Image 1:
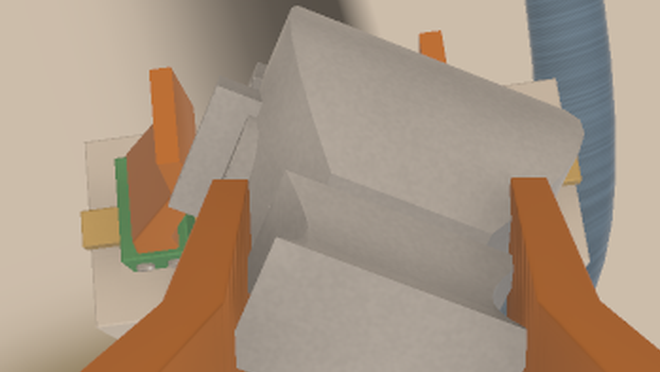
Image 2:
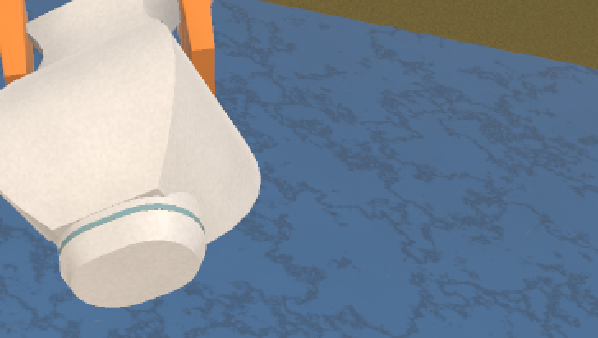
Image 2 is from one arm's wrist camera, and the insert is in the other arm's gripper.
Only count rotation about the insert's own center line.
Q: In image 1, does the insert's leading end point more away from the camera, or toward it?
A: away

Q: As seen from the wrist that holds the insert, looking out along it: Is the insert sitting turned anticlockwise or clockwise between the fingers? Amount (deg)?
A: clockwise, 23°

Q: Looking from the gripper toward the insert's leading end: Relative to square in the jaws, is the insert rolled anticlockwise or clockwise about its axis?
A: clockwise

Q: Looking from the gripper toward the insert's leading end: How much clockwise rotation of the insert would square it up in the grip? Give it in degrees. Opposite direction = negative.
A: -23

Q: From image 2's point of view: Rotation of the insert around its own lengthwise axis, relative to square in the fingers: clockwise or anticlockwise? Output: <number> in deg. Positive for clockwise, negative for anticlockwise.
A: -23
